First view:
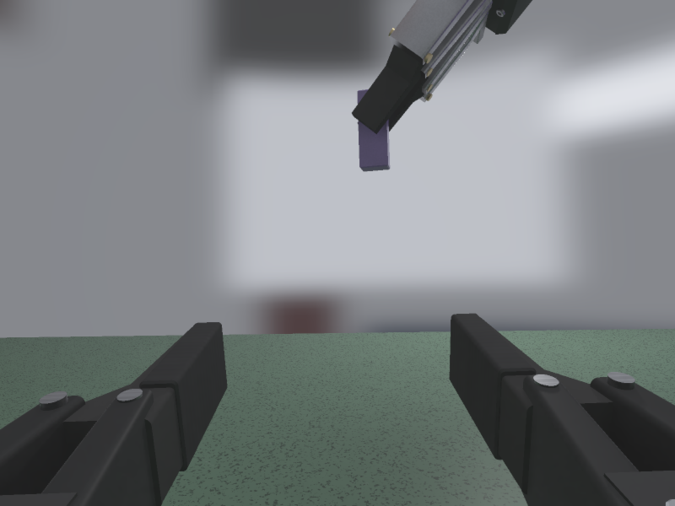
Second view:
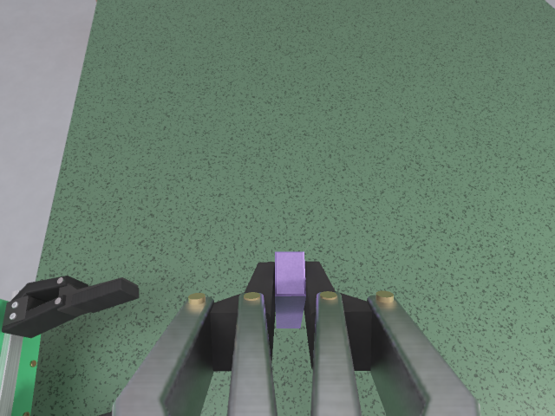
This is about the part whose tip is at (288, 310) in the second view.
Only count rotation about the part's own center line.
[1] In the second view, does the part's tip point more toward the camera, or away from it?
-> Away
